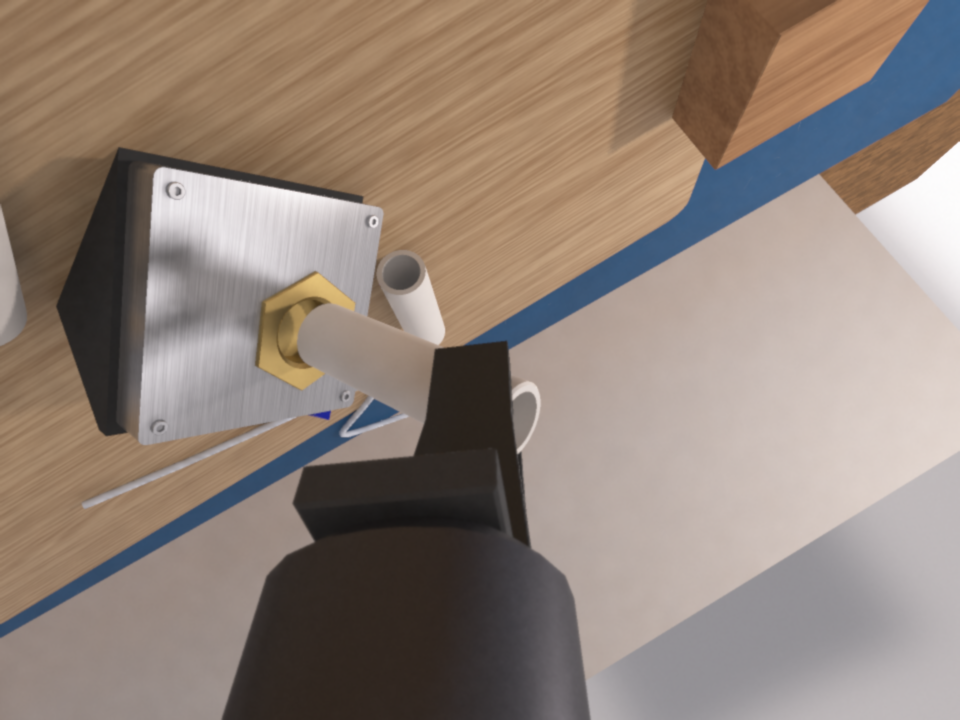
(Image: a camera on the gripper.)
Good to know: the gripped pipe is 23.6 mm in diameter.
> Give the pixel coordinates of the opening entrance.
[310, 333]

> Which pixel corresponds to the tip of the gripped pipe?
[325, 335]

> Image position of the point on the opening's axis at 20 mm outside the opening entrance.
[346, 349]

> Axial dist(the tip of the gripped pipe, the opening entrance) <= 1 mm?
no

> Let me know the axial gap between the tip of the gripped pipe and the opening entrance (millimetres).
8 mm

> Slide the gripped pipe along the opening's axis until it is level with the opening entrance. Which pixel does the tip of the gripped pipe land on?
[312, 329]

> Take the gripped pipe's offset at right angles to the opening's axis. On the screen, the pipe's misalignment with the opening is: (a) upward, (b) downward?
(a) upward

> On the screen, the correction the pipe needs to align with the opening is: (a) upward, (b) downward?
(b) downward

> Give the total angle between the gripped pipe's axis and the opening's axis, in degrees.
0°
